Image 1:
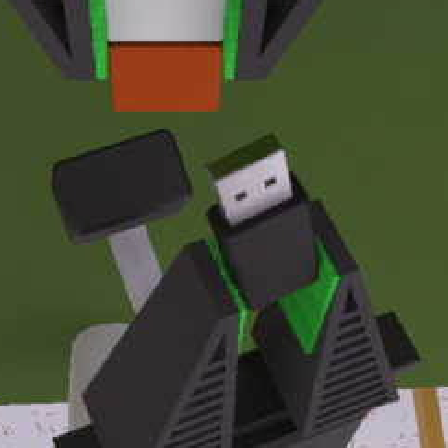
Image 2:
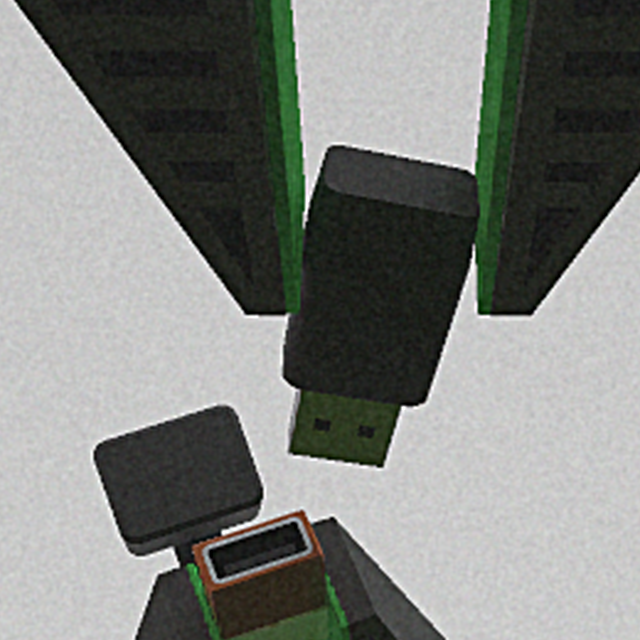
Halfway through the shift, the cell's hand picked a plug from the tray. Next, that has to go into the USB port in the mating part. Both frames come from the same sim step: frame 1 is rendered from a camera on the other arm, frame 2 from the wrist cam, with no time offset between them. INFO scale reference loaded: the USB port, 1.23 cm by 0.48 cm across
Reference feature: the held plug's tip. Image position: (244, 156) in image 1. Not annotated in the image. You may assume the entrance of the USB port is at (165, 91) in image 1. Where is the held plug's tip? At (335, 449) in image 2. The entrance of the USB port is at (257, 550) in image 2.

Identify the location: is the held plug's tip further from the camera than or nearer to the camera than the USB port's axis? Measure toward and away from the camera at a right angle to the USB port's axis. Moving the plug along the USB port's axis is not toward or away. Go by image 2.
further
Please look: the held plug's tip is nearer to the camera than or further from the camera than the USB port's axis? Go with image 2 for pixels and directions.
further
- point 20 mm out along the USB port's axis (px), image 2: (240, 457)
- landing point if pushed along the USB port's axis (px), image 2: (338, 499)
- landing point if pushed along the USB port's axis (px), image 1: (250, 110)
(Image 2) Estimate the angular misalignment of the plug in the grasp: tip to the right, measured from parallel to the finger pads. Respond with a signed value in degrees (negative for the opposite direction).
-12
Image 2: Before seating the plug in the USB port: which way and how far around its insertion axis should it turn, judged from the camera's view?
counterclockwise 22°
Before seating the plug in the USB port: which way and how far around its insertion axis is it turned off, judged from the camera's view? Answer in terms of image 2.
clockwise 22°
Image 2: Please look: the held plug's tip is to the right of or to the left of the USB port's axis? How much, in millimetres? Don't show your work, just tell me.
right, 11 mm
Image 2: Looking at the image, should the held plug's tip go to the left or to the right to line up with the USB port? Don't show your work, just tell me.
left
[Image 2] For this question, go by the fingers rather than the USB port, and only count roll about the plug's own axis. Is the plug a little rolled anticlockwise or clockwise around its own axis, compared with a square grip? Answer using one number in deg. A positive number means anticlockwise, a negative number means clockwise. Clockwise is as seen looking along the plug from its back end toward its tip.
+1
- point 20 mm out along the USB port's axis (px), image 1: (165, 173)
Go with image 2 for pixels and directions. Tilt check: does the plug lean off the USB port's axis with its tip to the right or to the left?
left
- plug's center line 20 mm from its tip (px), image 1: (263, 231)
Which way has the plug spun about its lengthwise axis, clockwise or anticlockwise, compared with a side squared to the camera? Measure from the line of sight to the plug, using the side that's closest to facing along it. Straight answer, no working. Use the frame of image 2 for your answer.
anticlockwise
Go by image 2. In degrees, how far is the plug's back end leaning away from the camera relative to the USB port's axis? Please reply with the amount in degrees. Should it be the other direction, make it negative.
+8
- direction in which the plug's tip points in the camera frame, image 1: [-0.26, -0.46, -0.85]
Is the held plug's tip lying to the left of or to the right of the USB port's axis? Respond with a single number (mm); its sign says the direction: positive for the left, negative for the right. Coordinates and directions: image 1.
-13
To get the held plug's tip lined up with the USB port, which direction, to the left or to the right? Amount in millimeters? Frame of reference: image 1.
left, 13 mm
